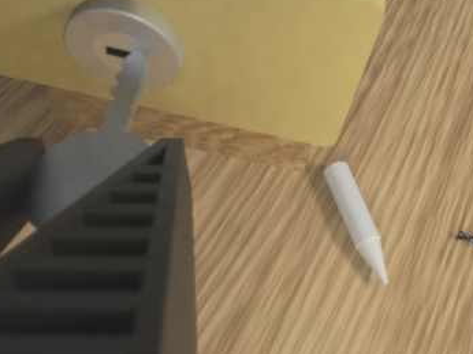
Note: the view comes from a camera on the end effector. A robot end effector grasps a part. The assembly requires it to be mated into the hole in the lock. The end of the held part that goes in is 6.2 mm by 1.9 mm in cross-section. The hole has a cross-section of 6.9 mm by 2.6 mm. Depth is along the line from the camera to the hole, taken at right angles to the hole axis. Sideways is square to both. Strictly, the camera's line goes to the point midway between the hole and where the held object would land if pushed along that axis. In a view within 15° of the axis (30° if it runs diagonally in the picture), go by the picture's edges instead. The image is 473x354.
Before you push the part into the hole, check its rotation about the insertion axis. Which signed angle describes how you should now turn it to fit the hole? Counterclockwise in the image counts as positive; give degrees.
-19.8°
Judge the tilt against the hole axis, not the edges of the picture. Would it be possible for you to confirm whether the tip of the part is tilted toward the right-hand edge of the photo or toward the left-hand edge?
It is tilted toward the left-hand edge.
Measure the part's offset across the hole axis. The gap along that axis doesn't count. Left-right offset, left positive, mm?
-3 mm
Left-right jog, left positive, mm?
3 mm
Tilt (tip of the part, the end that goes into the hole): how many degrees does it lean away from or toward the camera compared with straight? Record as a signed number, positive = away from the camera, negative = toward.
-3.1°
